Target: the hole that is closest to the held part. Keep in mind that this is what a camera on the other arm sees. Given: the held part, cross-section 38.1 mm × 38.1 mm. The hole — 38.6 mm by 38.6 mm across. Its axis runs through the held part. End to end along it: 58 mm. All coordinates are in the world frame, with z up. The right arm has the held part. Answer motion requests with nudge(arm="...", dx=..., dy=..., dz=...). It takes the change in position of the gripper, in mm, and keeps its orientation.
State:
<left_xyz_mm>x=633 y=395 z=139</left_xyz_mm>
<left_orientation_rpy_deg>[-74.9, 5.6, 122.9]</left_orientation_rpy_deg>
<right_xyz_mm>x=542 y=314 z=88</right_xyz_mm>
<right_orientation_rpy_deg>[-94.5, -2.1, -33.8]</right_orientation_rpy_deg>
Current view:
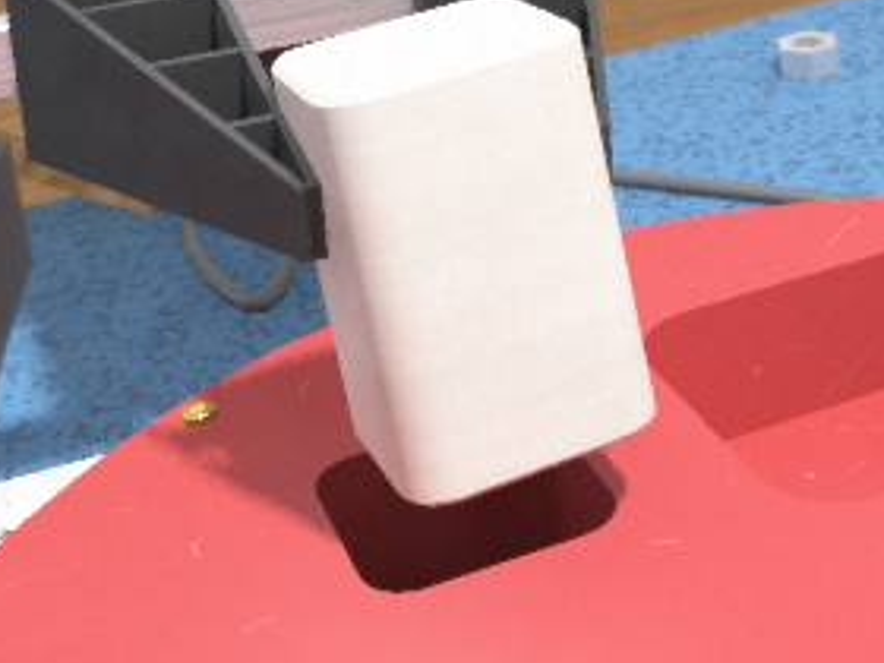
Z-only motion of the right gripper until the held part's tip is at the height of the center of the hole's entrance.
nudge(arm="right", dx=0, dy=0, dz=-12)
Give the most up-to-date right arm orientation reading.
[-94.5, -2.1, -33.8]
